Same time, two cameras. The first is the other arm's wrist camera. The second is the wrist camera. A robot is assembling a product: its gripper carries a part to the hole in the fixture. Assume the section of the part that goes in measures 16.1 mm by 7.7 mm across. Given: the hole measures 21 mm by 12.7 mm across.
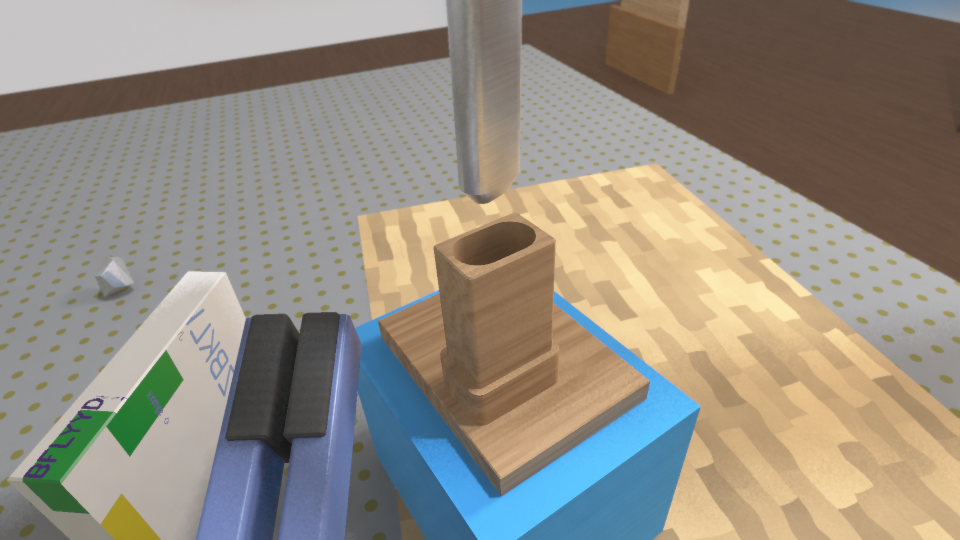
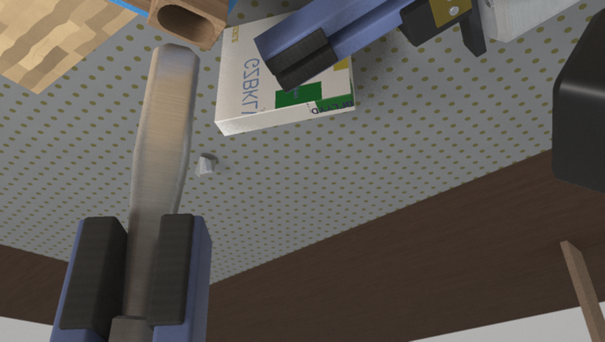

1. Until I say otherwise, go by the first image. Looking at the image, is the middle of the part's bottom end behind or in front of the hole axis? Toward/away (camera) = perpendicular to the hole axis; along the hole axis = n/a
Behind

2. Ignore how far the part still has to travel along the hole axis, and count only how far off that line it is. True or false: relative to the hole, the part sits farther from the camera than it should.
True

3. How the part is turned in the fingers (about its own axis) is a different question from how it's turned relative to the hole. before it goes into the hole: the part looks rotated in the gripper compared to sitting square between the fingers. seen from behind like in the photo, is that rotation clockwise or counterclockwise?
clockwise

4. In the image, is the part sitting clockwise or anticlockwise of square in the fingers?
clockwise

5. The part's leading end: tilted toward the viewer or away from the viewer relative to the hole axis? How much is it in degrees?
Away, 2°

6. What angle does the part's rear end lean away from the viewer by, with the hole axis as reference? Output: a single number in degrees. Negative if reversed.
-2

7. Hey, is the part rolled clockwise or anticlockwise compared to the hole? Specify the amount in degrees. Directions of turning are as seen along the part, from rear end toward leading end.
Anticlockwise, 14°

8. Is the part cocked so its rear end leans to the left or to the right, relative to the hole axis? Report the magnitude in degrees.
Right, 1°

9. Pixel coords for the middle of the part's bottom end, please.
(490, 193)

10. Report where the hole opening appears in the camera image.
(494, 242)

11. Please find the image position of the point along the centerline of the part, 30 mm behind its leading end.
(486, 55)

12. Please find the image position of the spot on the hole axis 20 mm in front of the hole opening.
(490, 163)

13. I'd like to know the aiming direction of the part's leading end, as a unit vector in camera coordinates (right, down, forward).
[0.04, 0.77, 0.63]

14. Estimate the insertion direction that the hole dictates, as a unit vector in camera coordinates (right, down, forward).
[0.06, 0.79, 0.61]

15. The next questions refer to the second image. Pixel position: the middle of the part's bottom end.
(178, 49)

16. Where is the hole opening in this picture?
(186, 24)

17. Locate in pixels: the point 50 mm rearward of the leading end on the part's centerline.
(160, 167)

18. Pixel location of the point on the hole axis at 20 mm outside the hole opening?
(180, 64)

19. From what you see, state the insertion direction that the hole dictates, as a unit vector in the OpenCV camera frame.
[-0.02, -0.85, 0.53]

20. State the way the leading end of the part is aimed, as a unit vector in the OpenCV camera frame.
[-0.04, -0.83, 0.55]

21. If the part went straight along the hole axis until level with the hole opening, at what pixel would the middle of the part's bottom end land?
(182, 27)

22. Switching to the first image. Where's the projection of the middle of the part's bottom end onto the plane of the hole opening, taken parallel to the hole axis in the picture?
(492, 237)

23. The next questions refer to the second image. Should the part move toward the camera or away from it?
toward

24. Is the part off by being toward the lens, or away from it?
Away from the lens, 1.8 mm.

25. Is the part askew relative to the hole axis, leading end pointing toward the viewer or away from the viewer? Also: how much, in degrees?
Away, 2°

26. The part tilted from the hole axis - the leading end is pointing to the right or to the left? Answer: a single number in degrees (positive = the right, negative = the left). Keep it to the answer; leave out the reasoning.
-1
